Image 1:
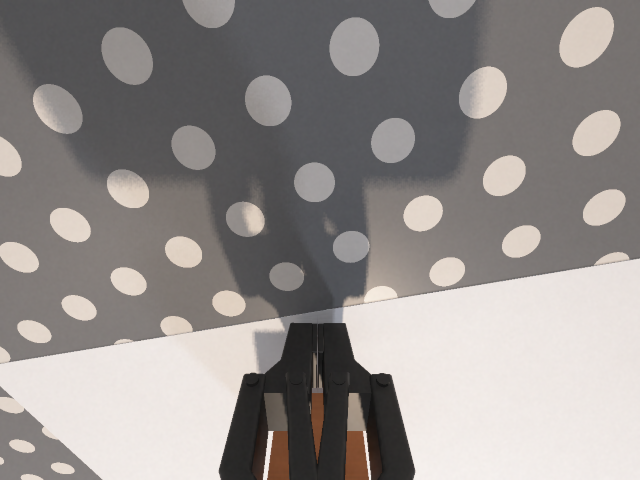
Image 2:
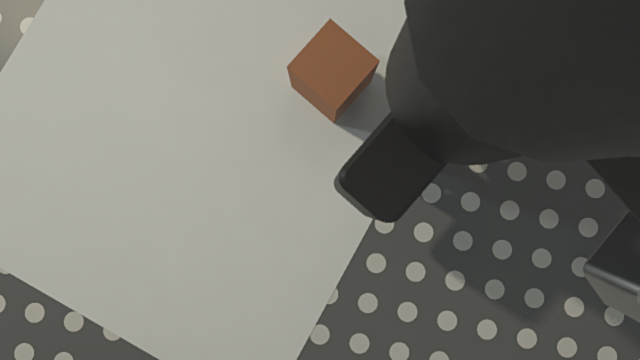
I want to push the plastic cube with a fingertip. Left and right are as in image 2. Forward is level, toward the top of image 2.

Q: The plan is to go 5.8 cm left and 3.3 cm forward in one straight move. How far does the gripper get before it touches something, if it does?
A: About 3.0 cm
